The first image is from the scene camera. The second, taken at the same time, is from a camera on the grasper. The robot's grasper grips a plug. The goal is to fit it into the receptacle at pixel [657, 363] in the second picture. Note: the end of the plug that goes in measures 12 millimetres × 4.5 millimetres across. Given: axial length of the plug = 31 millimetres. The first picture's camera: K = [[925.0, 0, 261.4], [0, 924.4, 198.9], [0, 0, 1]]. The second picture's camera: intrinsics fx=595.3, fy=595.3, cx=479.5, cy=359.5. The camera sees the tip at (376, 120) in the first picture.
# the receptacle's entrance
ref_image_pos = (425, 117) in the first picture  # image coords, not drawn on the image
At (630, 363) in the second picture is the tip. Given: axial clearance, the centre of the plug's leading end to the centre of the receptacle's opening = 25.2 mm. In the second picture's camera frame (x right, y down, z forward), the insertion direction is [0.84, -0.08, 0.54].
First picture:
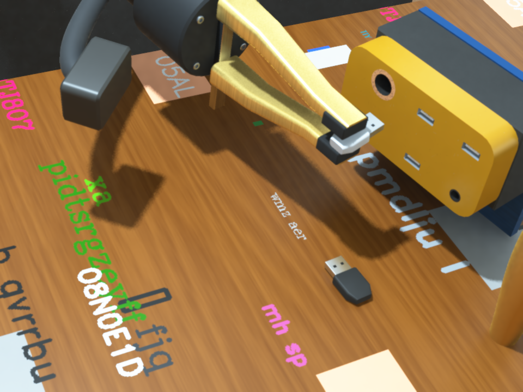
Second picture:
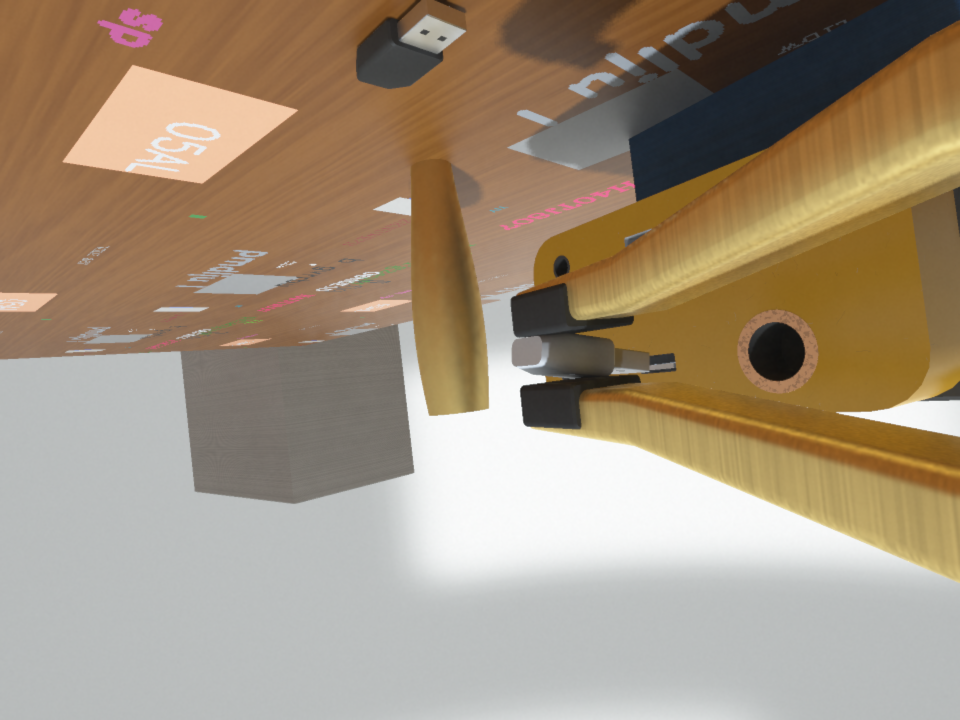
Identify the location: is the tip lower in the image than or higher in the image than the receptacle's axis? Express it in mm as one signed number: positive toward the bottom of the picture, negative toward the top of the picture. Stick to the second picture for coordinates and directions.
-0.9
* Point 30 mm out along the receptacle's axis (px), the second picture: (575, 374)
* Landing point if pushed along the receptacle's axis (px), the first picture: (407, 105)
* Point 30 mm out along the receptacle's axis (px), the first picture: (388, 135)
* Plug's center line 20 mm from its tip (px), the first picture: (350, 137)
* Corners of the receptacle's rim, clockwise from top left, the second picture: (638, 357), (674, 352), (676, 371), (641, 374)

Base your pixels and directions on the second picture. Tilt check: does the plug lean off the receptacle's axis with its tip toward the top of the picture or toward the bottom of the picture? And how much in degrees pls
Down, 10°

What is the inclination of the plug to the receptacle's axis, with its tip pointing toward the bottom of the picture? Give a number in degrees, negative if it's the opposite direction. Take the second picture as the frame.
10
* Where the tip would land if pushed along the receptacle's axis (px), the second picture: (699, 355)
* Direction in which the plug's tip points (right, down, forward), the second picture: [0.84, 0.08, 0.54]
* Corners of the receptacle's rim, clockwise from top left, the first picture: (418, 107), (434, 119), (432, 126), (416, 114)

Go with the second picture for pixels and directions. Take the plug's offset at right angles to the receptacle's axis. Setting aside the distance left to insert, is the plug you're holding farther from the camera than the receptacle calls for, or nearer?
Nearer

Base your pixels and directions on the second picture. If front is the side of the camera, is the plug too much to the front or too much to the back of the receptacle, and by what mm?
Too much to the front, 13.9 mm.
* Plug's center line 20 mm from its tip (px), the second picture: (565, 356)

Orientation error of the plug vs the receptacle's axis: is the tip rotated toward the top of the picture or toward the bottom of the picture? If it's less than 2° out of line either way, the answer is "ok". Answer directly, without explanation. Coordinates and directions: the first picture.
Up

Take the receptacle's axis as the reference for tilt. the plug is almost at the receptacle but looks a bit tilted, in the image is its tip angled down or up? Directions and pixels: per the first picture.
its tip is angled up.
